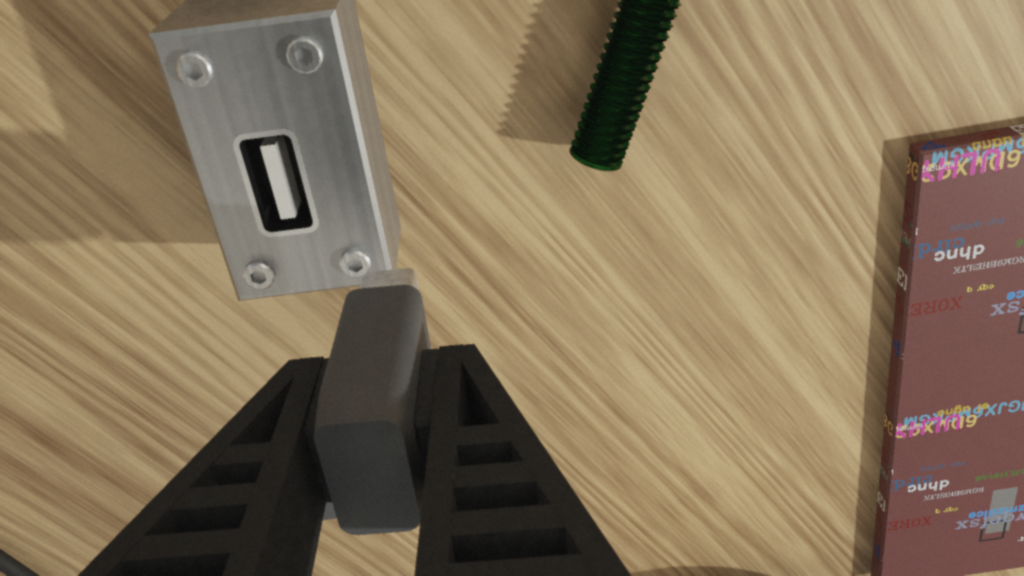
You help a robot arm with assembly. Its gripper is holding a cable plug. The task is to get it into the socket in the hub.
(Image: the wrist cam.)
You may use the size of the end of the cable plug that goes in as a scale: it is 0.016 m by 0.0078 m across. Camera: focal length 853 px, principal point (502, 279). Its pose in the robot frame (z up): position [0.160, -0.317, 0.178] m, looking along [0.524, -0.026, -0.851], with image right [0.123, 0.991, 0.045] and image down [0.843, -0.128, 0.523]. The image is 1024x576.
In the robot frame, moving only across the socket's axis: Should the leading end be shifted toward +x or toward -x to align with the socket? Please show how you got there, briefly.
Move to the right ≈ -22.3 mm, along [0.42, 0.91, 0.00]
Move further from the camera ≈ -7.3 mm, along [0.91, -0.42, 0.00]
x: -22.3 × 0.42 + -7.3 × 0.91 = -16.0 mm
=> -x
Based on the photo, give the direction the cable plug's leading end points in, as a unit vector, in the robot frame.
[0.00, 0.04, -1.00]
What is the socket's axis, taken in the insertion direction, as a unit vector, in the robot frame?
[0.00, 0.00, -1.00]
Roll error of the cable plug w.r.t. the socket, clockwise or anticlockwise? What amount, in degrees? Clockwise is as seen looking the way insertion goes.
Clockwise, 1°
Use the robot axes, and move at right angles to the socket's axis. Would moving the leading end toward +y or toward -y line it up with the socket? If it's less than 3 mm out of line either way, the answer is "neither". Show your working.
Move to the right ≈ -22.3 mm, along [0.42, 0.91, 0.00]
Move further from the camera ≈ -7.3 mm, along [0.91, -0.42, 0.00]
y: -22.3 × 0.91 + -7.3 × -0.42 = -17.2 mm
=> -y
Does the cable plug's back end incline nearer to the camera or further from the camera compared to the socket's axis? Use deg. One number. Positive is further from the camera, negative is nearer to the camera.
1
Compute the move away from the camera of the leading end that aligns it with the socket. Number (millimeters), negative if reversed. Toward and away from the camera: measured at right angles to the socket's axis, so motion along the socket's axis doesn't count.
-7.3
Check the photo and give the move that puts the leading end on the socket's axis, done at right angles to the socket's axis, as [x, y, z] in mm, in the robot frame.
[-15.9, -17.3, 0.0]
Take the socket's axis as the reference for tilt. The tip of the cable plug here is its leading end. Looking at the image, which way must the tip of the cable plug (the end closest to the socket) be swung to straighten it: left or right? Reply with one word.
left
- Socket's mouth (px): (277, 184)
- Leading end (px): (397, 314)
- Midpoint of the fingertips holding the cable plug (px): (389, 386)
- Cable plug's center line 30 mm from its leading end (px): (373, 454)
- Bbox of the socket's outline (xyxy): [237, 133, 314, 233]
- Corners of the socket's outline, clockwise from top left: (237, 140), (289, 133), (314, 227), (265, 233)
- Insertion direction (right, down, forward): [-0.05, -0.52, 0.85]
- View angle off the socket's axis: 28°
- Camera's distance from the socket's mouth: 14.0 cm
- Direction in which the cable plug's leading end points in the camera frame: [-0.01, -0.53, 0.85]
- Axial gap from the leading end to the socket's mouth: 17.1 mm
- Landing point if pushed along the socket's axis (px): (403, 257)
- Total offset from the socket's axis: 23.5 mm
